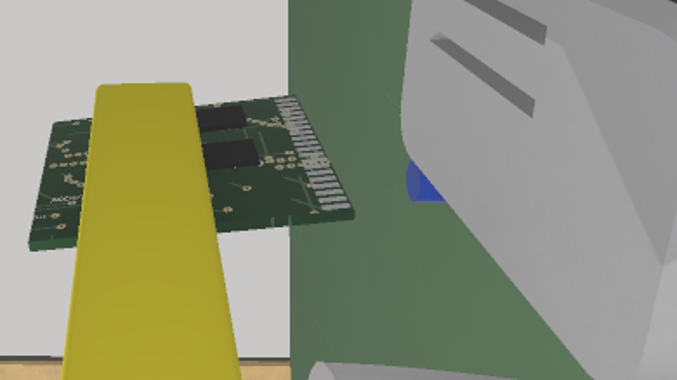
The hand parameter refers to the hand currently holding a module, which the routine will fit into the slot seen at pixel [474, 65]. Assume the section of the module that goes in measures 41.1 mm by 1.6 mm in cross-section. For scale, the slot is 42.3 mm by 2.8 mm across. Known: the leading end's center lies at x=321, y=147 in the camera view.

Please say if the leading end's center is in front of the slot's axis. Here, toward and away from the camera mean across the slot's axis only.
Yes
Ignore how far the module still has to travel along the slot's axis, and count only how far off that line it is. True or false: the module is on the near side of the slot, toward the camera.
True
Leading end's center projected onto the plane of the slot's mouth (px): x=502, y=146
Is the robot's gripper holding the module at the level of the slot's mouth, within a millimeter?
No
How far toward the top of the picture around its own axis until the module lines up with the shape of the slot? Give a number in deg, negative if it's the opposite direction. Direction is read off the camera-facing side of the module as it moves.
+2
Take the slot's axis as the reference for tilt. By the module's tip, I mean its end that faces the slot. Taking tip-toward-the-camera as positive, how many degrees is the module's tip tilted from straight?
3 degrees
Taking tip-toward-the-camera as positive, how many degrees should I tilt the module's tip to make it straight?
-3 degrees
